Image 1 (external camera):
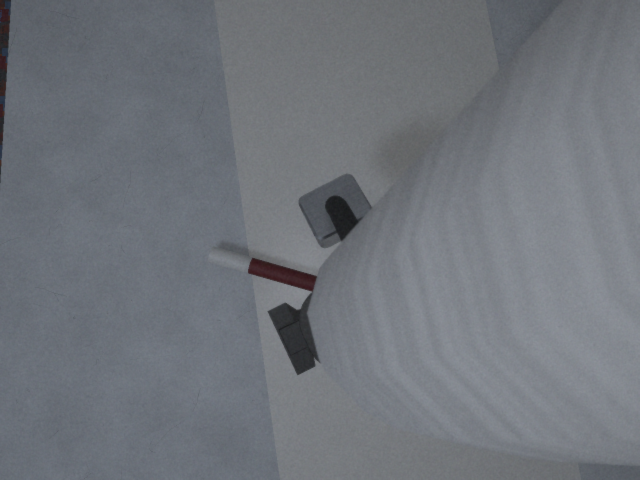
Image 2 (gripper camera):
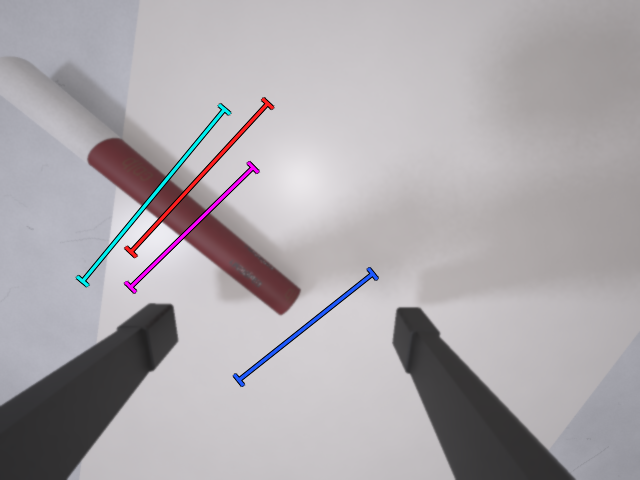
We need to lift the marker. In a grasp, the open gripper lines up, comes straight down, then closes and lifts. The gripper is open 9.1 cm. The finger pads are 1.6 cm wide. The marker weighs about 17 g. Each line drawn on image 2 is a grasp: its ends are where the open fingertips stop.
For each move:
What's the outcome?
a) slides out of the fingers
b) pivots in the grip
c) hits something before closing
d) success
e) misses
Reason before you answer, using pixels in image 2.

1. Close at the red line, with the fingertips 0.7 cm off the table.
Open fingertips: [130, 251] and [267, 103]
Way in: clear.
The fingers overlap it by 0.9 cm from their tips.
Width at the pads: 1.6 cm
Once gripped, the pads press on it head-on.
Weight: about 17 g
Center of mass: [168, 202], 0.2 cm horizontally from the middle of where it's gripped
The pads can hold that.
Answer: d
